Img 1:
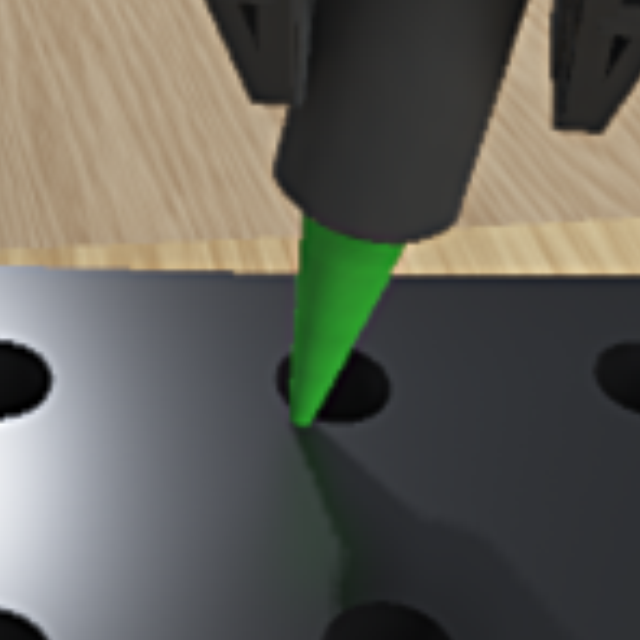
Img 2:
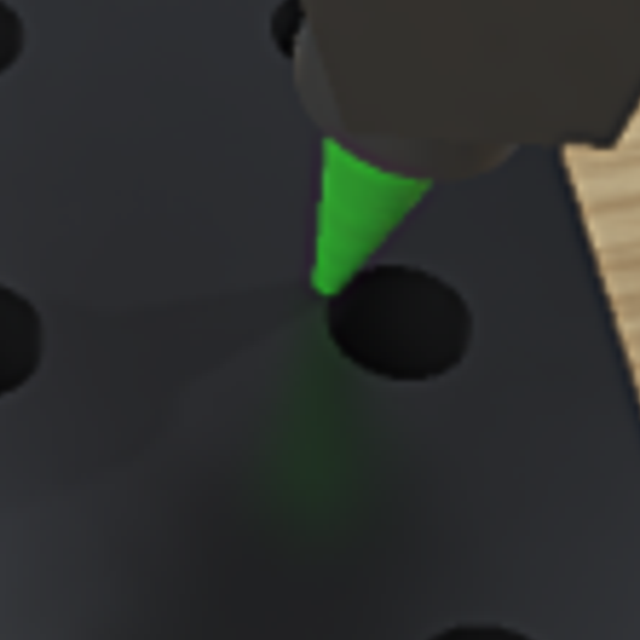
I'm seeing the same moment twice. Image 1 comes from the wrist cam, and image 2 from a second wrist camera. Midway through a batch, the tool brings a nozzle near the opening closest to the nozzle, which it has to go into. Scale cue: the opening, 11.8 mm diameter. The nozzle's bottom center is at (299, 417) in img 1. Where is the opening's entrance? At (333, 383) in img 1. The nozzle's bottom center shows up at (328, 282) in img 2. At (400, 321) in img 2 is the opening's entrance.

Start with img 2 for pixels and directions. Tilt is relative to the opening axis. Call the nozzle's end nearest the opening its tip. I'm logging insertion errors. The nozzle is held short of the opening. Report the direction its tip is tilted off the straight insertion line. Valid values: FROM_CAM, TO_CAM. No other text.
FROM_CAM
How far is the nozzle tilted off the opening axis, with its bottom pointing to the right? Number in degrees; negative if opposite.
-8
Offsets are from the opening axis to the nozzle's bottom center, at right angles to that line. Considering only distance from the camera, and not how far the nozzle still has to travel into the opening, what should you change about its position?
Move it closer to the camera
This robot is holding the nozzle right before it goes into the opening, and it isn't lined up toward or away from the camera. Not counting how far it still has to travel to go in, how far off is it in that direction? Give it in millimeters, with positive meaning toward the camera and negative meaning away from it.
-2.2 mm
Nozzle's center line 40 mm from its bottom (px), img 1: (407, 47)
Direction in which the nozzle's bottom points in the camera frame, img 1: [-0.27, 0.87, 0.40]
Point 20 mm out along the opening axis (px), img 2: (438, 147)
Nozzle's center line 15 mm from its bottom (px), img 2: (374, 173)
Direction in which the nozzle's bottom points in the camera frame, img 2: [-0.29, 0.62, 0.72]
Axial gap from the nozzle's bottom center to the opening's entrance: 0.3 mm
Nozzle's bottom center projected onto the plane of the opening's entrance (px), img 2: (327, 285)
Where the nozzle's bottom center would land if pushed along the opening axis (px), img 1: (299, 419)
